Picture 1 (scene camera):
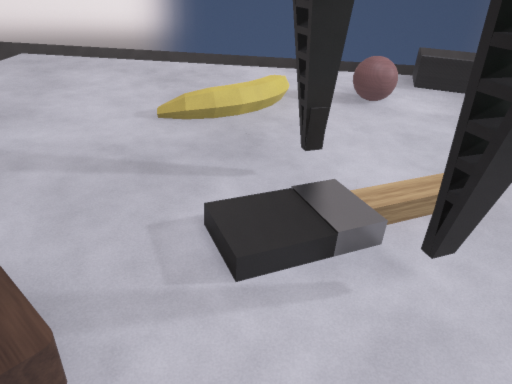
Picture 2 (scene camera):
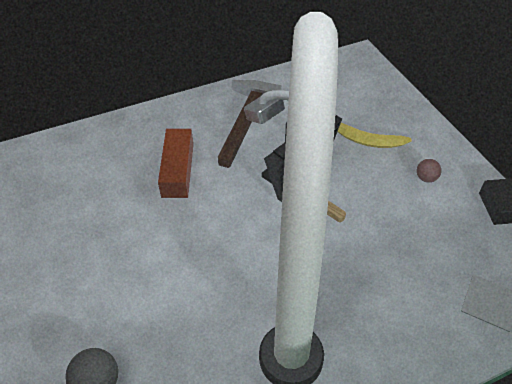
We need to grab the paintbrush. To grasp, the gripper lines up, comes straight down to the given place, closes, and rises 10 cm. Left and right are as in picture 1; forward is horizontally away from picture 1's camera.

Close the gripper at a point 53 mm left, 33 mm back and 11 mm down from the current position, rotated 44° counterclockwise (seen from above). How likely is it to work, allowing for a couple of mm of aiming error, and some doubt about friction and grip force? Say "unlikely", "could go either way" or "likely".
unlikely
